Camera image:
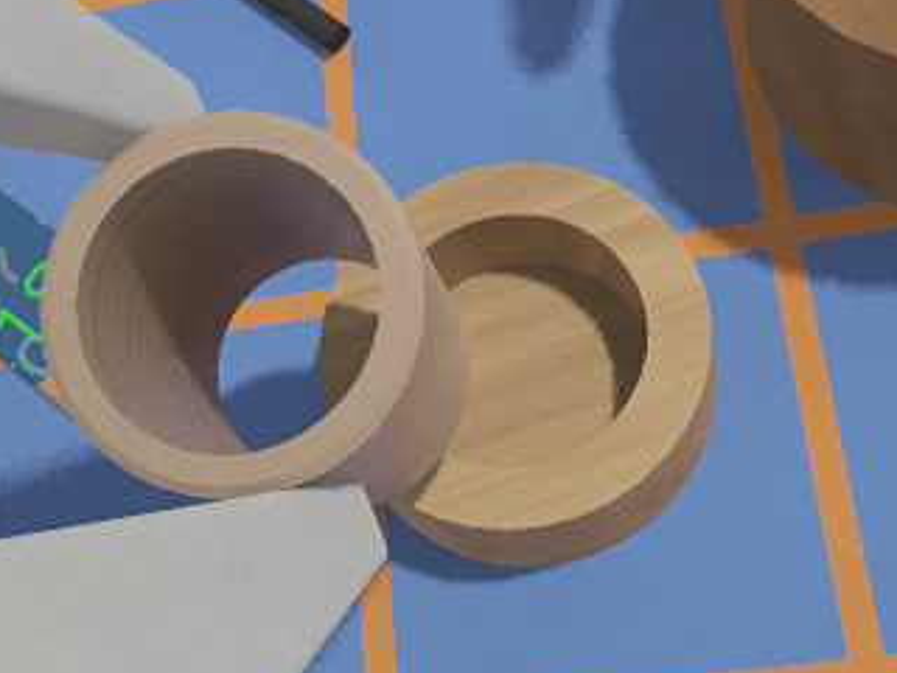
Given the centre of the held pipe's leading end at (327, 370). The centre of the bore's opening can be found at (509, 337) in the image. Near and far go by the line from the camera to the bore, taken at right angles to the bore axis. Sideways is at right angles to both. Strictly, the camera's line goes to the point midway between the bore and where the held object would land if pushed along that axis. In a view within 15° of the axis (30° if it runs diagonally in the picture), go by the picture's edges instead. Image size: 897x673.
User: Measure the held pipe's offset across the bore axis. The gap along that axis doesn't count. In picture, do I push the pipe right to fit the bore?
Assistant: Yes
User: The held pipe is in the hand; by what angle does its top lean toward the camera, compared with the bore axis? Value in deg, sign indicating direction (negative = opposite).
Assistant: 15.0
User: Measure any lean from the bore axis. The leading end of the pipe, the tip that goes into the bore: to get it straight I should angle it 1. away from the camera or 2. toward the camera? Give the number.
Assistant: 2
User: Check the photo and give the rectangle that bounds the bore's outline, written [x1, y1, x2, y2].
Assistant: [377, 214, 648, 467]
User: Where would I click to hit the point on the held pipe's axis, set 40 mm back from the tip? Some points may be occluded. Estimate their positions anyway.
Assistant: (244, 311)
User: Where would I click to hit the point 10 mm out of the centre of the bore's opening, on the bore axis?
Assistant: (495, 299)
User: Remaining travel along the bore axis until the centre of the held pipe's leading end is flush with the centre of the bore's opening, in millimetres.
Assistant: 11.1 mm
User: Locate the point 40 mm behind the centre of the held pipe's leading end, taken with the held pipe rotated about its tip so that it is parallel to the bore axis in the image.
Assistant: (204, 189)
